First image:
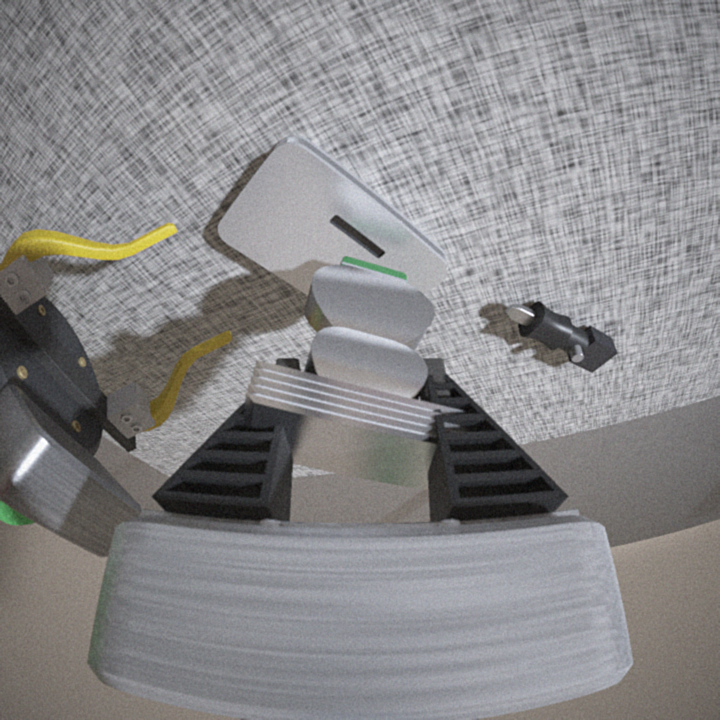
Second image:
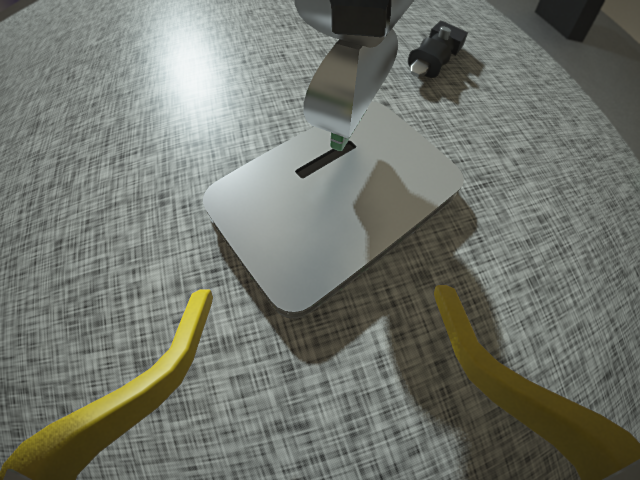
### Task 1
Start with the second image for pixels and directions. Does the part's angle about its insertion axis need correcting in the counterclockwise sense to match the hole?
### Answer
No.
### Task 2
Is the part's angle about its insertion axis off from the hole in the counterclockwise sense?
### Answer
Yes.
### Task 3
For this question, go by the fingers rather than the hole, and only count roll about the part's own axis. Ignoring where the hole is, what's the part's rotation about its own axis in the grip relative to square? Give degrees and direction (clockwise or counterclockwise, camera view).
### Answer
16° clockwise
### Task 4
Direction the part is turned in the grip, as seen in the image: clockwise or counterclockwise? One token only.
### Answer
clockwise
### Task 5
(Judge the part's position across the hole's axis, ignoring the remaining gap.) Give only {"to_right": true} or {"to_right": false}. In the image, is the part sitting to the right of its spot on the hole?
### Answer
{"to_right": true}
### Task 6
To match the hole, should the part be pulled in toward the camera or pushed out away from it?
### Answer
Pulled in
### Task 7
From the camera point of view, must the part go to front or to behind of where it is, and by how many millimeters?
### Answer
To front, 7 mm
